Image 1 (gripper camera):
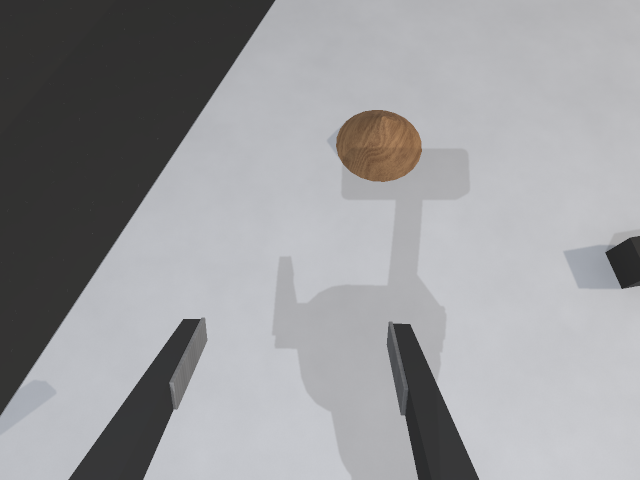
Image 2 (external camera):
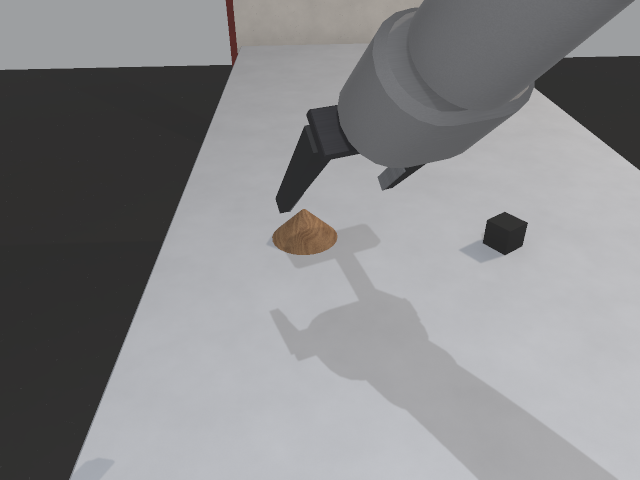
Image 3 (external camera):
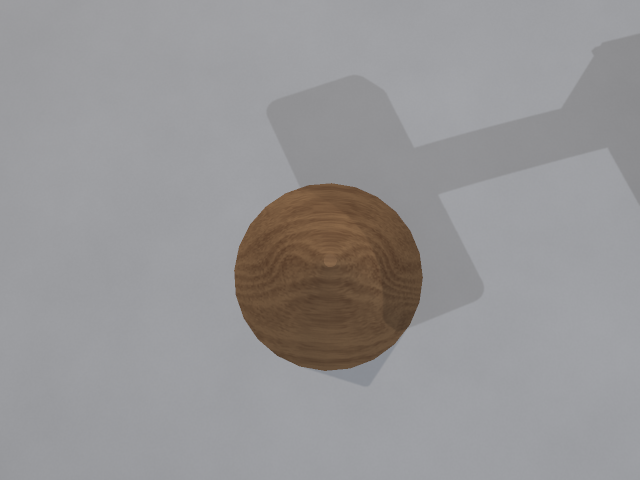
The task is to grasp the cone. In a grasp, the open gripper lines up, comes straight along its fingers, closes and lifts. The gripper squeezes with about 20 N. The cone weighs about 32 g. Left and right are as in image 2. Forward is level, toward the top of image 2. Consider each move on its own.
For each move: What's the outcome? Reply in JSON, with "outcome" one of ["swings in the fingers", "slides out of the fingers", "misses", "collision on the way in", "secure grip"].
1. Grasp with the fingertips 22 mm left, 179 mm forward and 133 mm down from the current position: {"outcome": "misses"}
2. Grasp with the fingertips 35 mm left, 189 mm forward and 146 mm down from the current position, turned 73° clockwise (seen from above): {"outcome": "slides out of the fingers"}
